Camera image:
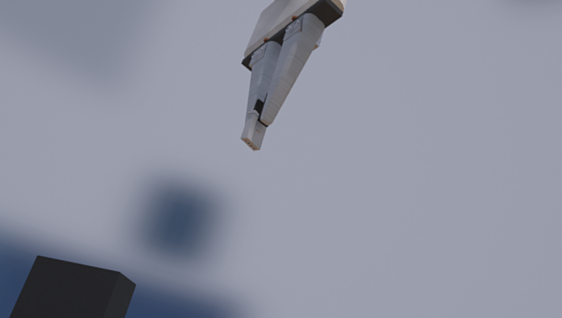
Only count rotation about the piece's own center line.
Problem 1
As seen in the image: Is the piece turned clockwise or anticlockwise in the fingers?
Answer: Clockwise
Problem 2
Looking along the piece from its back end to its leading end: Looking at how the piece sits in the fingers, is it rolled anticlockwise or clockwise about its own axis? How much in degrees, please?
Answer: 17 deg anticlockwise
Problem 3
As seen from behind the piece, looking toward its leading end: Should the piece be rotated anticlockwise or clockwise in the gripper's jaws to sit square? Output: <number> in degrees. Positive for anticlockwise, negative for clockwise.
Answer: -17
